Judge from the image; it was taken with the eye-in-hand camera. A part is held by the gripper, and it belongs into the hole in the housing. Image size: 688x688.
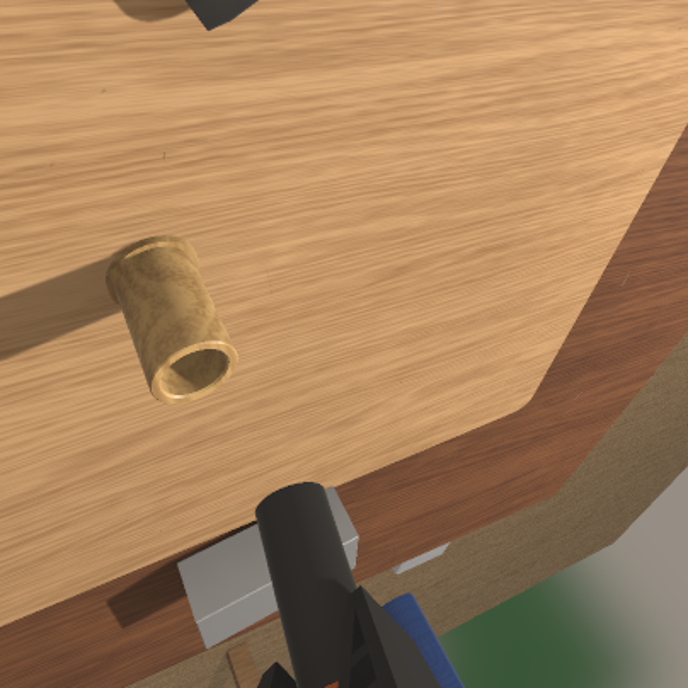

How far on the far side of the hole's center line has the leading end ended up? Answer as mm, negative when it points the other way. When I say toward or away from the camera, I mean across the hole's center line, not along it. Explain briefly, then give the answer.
Leading end at x=289, y=500, hole at x=195, y=374
Gap along the axis ≈ 41.1 mm
Pushed straight in, it lands at x=231, y=372
Its miss has a component of 14.7 px away from the camera
Scale that way ≈ 1.93 px/mm
Offset = 14.7 / 1.93 = 7.6 mm
Final answer: 7.6
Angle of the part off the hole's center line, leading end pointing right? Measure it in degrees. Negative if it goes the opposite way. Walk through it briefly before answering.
Leading end at x=289, y=500
30 mm back along its center line: x=327, y=632
If it were straight, that would be at x=346, y=623
The difference has a component of 21.0 px left
At about 4.69 px/mm, that's 21.0 / 4.69 = 4.5 mm
Its rear end leans asin(4.5 / 30) = 9° that way, so its leading end points right
Final answer: 9
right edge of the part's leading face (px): x=324, y=487
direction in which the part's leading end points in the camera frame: [-0.30, -0.64, 0.71]
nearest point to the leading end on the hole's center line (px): x=250, y=508
